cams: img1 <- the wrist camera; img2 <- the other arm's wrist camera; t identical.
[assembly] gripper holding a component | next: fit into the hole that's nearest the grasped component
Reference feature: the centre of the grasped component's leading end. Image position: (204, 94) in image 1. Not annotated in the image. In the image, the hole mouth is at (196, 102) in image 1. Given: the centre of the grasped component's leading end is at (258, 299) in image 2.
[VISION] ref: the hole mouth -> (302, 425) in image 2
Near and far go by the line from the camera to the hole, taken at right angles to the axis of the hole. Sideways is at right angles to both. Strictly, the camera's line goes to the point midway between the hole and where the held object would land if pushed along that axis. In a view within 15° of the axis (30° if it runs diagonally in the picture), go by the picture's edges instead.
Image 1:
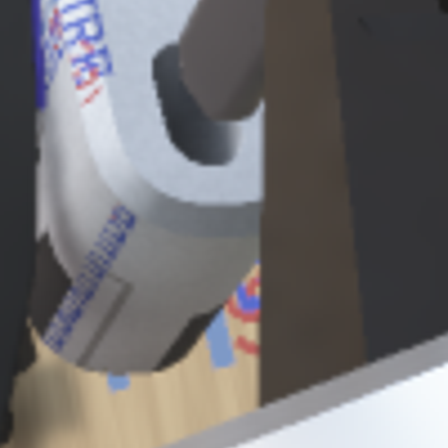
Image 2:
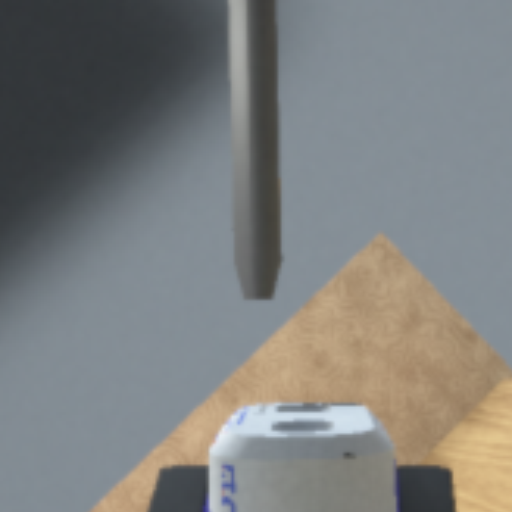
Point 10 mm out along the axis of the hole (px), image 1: (225, 52)
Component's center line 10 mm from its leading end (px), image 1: (236, 38)
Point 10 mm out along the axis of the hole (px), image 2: (301, 335)
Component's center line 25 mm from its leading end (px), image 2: (253, 61)
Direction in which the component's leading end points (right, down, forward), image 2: [0.02, 1.00, 0.02]
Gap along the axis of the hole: 14.1 mm
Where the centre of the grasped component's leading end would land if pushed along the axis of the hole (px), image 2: (261, 432)
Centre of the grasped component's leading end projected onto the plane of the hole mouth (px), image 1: (164, 164)
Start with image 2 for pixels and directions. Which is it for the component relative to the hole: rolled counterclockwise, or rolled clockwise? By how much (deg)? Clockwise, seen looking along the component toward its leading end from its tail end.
Counterclockwise, 22°
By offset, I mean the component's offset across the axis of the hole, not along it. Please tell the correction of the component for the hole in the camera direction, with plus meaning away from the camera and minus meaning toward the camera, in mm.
+5.7 mm
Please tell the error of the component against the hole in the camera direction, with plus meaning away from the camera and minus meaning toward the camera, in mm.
-5.7 mm
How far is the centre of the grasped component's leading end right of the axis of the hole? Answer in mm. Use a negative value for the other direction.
-4.5
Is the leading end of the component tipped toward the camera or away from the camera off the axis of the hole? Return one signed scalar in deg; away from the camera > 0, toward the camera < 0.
0
